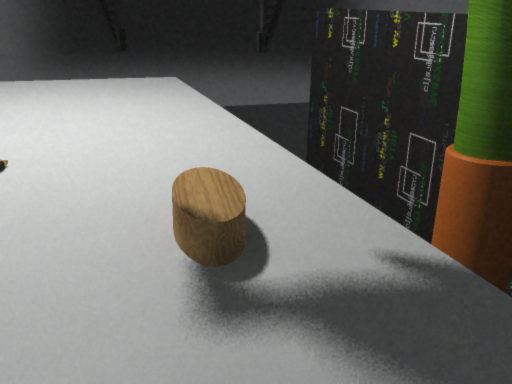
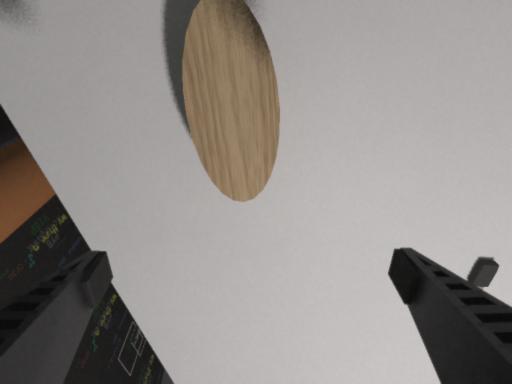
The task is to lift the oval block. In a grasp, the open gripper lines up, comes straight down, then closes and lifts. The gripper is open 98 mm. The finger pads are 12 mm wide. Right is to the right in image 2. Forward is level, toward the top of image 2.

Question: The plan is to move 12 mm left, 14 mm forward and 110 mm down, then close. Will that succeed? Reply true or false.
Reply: true

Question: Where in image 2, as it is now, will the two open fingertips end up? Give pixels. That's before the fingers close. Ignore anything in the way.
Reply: [153, 130] and [308, 130]

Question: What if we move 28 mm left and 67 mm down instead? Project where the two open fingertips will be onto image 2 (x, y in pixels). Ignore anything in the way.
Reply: [106, 180] and [290, 178]

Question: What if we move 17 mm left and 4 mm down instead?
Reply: [67, 257] and [340, 254]
